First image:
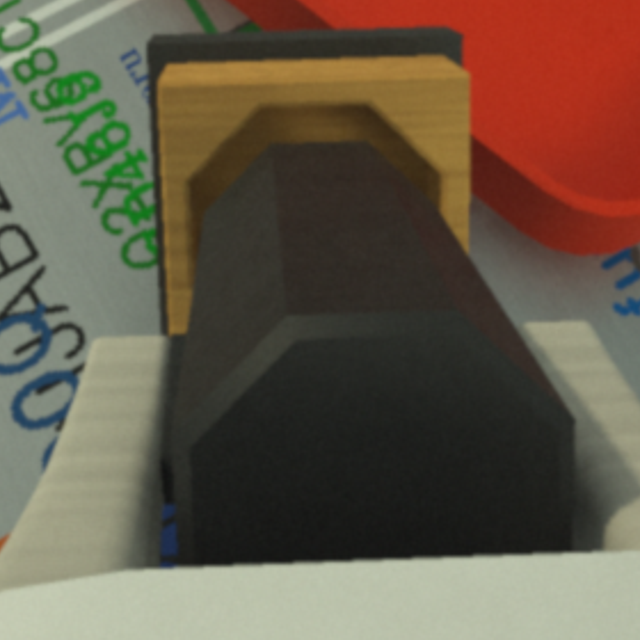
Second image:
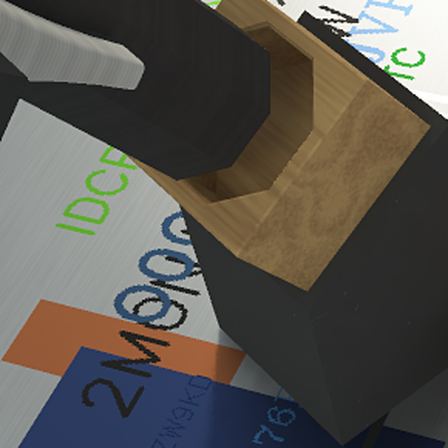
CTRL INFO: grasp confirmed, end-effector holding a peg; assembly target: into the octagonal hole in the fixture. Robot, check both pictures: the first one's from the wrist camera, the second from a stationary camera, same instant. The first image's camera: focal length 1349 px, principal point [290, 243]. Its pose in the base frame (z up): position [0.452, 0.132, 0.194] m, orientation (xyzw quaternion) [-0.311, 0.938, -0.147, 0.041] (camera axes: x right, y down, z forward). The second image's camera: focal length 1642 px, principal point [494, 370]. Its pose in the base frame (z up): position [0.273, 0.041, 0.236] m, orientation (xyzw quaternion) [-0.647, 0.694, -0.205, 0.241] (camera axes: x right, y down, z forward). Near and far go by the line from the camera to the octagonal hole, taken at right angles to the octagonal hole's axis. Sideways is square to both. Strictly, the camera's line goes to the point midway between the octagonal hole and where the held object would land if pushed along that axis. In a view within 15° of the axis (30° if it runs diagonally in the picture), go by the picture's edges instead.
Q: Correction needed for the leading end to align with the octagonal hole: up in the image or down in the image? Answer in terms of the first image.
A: Up

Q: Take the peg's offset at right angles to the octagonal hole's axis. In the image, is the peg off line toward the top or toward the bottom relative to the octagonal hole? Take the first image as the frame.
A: Toward the bottom

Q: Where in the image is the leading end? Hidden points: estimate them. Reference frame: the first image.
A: [320, 252]

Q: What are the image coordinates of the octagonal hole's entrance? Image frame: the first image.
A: [317, 231]

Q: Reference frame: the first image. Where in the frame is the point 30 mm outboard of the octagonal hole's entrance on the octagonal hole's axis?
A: [333, 300]

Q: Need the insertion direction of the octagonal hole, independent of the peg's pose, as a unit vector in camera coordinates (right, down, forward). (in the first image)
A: [-0.03, -0.23, 0.97]

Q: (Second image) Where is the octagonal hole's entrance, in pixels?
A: [235, 113]

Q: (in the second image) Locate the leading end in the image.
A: [208, 103]

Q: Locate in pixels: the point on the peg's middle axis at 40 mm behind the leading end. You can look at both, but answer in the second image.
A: [43, 3]

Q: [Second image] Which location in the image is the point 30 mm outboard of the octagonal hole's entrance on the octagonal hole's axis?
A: [122, 43]

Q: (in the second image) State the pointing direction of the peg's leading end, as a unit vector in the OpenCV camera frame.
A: [0.45, 0.22, 0.87]

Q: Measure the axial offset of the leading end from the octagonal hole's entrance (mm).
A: 7 mm

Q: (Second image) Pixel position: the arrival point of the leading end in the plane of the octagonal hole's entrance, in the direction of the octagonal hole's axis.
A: [232, 117]

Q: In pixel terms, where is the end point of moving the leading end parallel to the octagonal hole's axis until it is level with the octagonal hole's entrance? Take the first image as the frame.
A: [317, 239]
